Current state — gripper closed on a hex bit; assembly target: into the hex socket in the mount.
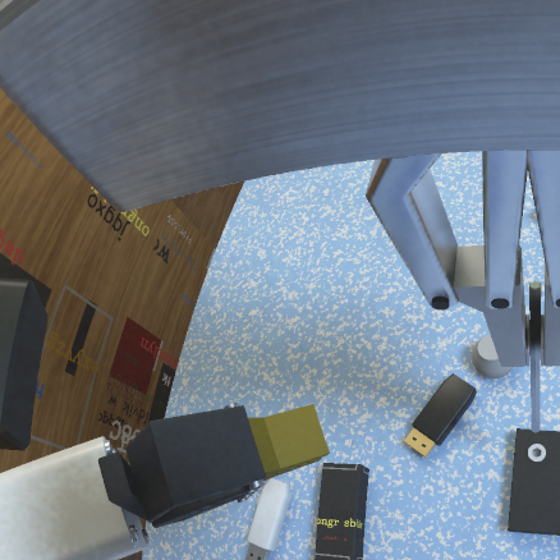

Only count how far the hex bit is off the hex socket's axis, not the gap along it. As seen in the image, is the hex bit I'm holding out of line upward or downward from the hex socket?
upward

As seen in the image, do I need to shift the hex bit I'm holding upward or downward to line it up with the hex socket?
downward

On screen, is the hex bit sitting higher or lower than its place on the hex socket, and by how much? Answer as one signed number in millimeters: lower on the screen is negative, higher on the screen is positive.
+3.4 mm

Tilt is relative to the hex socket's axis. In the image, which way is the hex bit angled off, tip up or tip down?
Tip down
